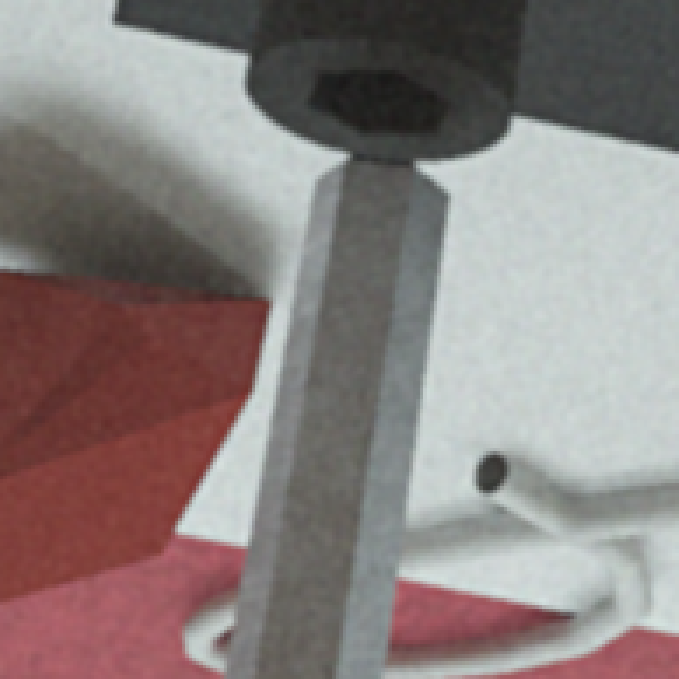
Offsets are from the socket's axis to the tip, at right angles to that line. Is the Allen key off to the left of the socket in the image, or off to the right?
It's off to the right.

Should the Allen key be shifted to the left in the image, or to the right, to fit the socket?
It should be shifted to the left.

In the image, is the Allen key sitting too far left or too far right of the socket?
Right

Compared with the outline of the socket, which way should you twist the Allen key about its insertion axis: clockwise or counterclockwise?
Twist it counterclockwise.

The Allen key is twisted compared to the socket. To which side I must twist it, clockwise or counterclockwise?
Counterclockwise

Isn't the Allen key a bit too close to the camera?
No

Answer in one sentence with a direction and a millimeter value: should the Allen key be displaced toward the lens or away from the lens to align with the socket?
It should be displaced 3.0 mm toward the lens.

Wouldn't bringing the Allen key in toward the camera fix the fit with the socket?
Yes
